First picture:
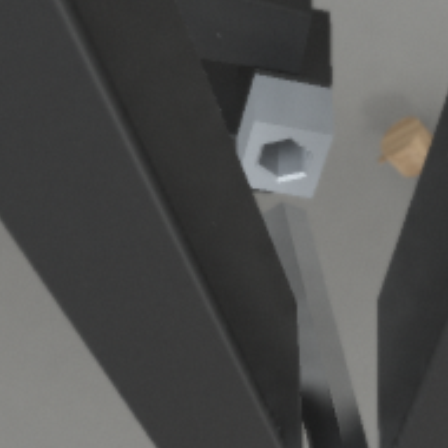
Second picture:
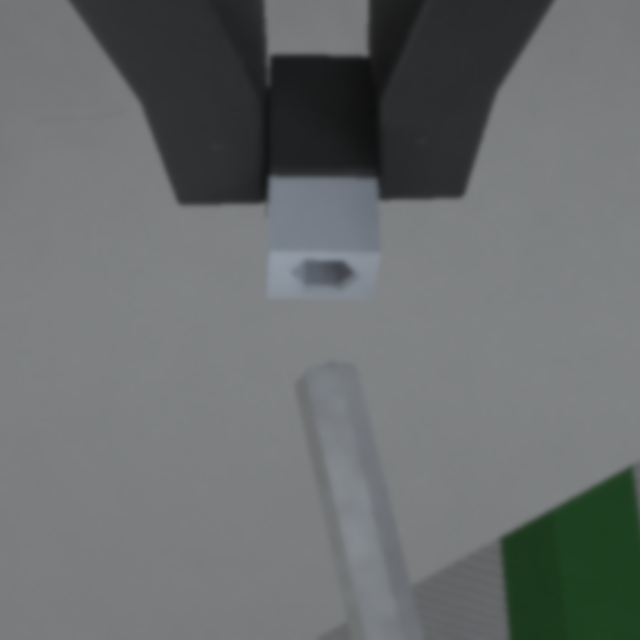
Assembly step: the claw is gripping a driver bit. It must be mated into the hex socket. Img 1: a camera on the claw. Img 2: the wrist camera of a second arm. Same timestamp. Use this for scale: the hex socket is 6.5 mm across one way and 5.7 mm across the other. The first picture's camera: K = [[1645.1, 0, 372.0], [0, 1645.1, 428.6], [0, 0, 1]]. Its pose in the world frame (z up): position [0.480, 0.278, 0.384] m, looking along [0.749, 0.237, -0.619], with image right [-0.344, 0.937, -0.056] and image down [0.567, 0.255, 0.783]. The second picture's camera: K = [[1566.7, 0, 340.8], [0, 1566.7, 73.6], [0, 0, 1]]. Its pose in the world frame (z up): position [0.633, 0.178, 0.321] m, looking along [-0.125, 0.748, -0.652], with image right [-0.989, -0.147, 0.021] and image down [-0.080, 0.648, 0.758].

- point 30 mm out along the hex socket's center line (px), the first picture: [283, 349]
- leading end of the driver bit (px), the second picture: [324, 372]
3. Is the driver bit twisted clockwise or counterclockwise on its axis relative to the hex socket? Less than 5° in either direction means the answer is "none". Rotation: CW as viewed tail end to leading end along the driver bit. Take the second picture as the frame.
counterclockwise
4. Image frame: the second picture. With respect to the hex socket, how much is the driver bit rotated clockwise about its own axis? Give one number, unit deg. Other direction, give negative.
-14
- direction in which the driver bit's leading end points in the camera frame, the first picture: [-0.18, -0.66, 0.73]
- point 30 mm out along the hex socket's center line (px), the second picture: [329, 581]
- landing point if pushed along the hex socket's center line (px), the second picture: [322, 275]
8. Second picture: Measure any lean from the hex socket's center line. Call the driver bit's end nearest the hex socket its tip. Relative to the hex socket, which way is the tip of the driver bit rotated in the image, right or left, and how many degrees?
Left, 12 degrees
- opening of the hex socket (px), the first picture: [283, 160]
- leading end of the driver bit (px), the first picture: [283, 221]
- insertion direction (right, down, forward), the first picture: [-0.03, -0.79, 0.61]
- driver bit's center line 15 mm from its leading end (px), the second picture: [361, 529]
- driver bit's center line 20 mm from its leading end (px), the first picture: [308, 326]
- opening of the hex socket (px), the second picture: [322, 276]
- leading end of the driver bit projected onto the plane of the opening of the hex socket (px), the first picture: [283, 160]
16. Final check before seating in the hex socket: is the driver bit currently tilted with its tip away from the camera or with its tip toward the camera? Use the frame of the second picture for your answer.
It is tilted with its tip 6° toward the camera.
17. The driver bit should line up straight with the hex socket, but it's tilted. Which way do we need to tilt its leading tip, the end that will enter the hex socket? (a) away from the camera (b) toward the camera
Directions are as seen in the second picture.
a
